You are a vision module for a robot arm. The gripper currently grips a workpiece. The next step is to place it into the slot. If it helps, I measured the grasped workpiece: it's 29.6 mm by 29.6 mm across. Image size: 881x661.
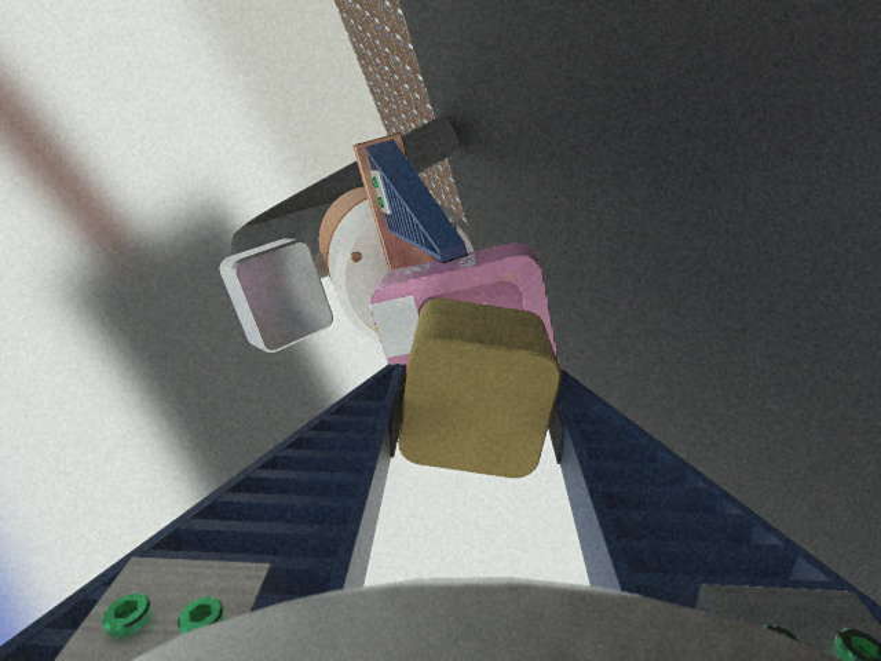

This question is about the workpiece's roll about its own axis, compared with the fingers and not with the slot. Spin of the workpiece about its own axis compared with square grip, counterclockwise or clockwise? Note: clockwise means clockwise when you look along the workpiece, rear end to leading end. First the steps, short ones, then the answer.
Across its leading end, its midline runs from (416, 352) to (533, 369)
Square in the fingers, that would run from (416, 359) to (534, 362)
So it's rolled about 7° clockwise
Answer: clockwise
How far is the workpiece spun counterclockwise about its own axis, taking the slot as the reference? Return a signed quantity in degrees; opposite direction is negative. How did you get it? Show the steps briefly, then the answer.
Across its leading end, its midline runs from (416, 352) to (533, 369)
Matched to the slot, that would run from (418, 372) to (533, 349)
So it's rolled about 22° clockwise
Answer: -22
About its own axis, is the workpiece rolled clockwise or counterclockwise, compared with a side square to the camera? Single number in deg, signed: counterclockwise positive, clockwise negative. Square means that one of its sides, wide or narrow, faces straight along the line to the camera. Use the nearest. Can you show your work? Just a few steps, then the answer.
Across its leading end, its midline runs from (416, 352) to (533, 369)
Square to the camera, that would run from (416, 362) to (534, 359)
So it's rolled about 11° clockwise
Answer: -11
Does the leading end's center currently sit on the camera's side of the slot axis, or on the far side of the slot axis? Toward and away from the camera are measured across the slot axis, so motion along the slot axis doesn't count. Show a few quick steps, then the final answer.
Leading end at (475, 360), slot at (477, 337)
Gap along the axis ≈ 27.7 mm
Pushed straight in, it lands at (473, 318)
Its miss has a component of 18.3 px towards the camera
Scale that way ≈ 3.17 px/mm
Offset = 18.3 / 3.17 = 5.8 mm
Answer: camera's side
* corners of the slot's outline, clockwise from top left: (413, 300), (519, 277), (537, 372), (439, 391)
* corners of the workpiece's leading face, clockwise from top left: (424, 296), (546, 315), (521, 419), (409, 403)
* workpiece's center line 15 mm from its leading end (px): (475, 391)
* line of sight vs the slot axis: 23 degrees
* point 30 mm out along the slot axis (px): (479, 386)
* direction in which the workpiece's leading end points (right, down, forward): [0.05, -0.39, 0.92]
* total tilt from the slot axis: 0 degrees
